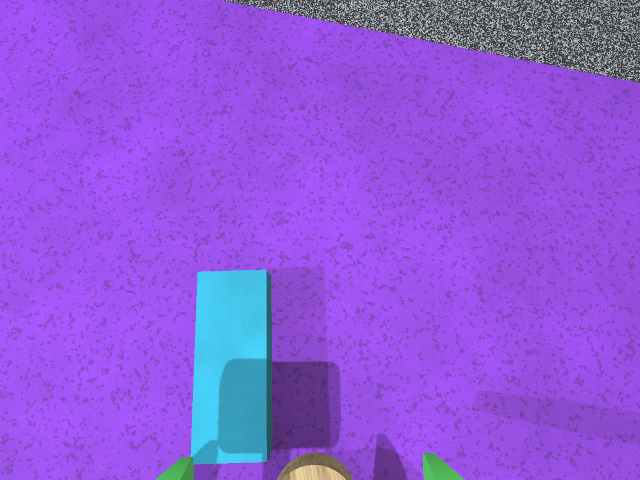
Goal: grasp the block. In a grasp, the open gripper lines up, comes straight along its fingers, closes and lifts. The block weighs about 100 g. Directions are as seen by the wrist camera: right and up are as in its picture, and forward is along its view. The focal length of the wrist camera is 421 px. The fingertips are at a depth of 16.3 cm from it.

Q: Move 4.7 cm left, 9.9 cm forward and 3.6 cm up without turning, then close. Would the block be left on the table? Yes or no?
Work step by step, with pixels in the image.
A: Open fingertips: [165, 323] and [308, 321]
Their height above the table: 1.0 cm
Way in: clear.
The fingers overlap it by 1.9 cm from their tips.
Width at the pads: 4.1 cm
Once gripped, the pads press on it head-on.
Weight: about 100 g
Center of mass: [234, 361]
The pads can hold that.
Answer: No

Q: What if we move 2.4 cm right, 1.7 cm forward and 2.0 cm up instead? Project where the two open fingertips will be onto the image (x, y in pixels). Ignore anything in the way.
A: [262, 397] and [470, 393]

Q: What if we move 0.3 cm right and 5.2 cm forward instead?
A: [229, 411] and [404, 408]

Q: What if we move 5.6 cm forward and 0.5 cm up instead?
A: [225, 398] and [396, 395]
